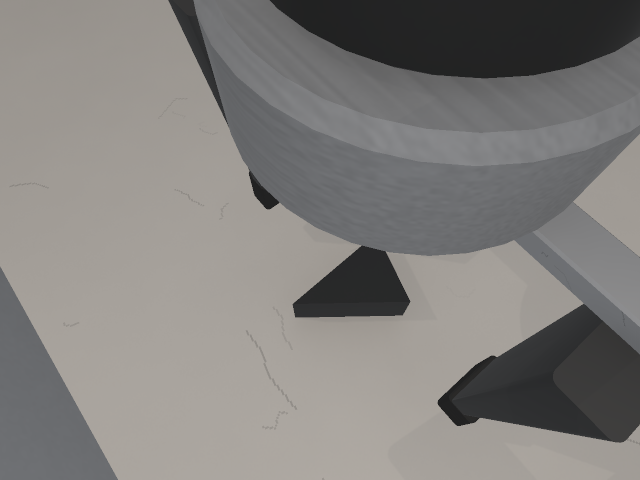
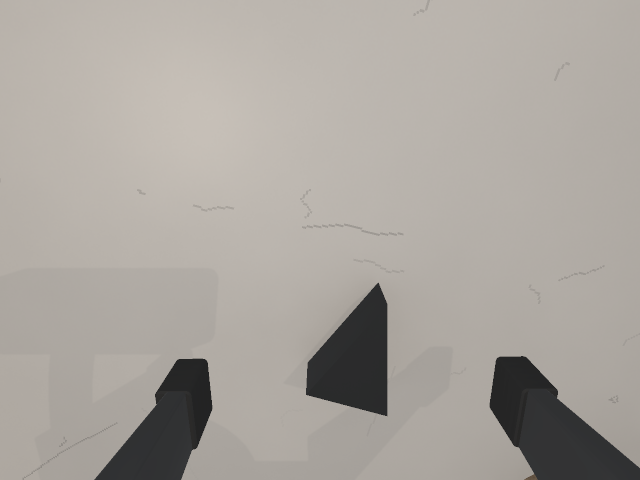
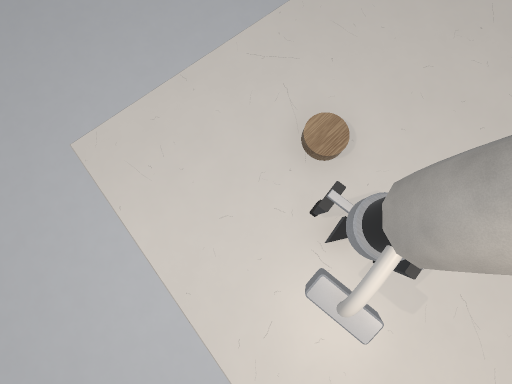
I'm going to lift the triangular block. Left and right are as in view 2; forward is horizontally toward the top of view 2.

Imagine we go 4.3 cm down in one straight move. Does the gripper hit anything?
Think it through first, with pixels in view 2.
Path of the gripper's tip: (351, 383) to (342, 320)
Height above the table: 2.6 cm to -1.6 cm
After 2.7 cm, a finger hits the table at (464, 320).
Answer: Yes.
